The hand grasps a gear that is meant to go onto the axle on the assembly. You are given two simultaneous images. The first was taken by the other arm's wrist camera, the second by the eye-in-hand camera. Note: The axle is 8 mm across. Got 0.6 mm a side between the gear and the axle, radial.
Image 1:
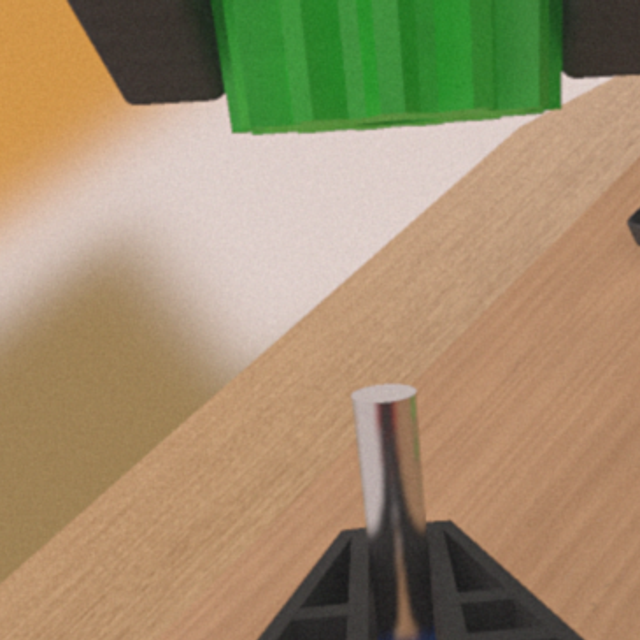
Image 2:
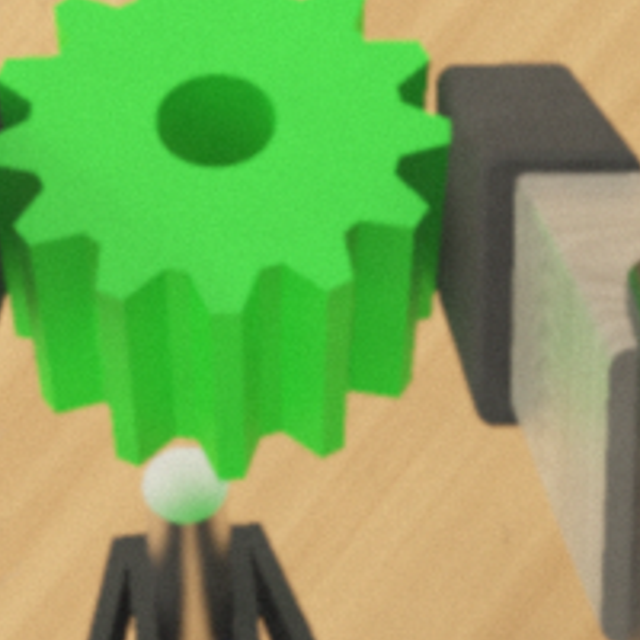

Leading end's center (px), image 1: [397, 122]
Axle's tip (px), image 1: [383, 393]
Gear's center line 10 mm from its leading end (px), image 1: [388, 12]
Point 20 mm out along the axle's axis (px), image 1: [367, 217]
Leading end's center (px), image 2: [222, 296]
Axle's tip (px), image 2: [185, 484]
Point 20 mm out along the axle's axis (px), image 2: [177, 368]
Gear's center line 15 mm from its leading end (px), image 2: [218, 185]
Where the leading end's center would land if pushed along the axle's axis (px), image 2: [228, 473]
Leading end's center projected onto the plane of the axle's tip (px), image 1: [417, 388]
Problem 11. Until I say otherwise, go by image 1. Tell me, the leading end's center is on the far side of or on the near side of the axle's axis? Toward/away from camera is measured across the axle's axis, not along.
Far side
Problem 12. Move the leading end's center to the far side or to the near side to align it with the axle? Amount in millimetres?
0.8 mm to the near side
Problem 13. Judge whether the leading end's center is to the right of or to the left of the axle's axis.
Right
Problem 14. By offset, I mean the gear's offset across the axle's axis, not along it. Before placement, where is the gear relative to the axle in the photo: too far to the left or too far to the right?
It's too far to the right.
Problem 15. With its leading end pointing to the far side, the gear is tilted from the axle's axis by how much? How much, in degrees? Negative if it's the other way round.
0
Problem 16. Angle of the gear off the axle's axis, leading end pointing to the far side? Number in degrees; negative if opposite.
0
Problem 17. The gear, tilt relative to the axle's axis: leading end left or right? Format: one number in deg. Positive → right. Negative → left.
0
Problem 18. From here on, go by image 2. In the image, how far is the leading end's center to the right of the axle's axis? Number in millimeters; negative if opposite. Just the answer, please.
4.1
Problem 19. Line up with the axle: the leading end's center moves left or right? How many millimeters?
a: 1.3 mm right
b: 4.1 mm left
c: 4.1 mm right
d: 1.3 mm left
b
